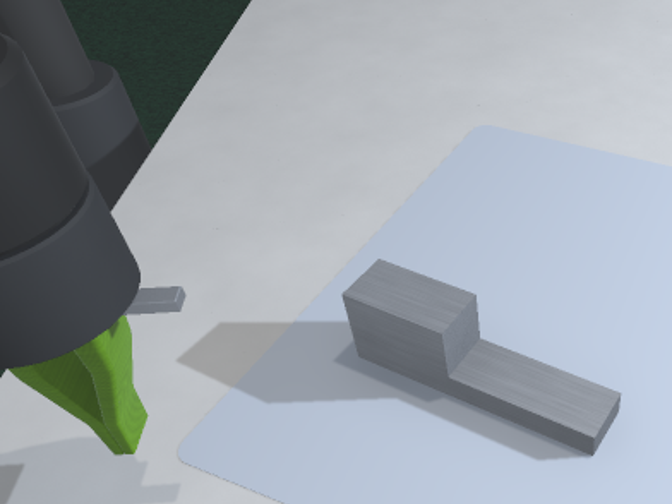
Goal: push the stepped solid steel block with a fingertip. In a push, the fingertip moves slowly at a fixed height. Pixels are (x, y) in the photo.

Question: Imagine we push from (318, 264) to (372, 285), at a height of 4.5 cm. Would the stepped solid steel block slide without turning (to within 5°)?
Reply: Yes.
